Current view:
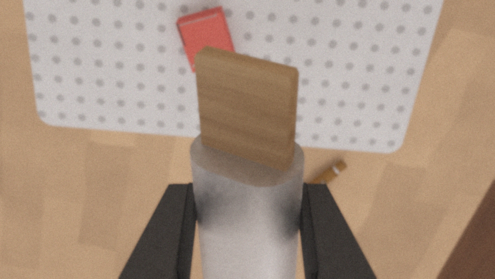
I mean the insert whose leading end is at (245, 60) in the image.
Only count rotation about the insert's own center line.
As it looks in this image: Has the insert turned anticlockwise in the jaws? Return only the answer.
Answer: No
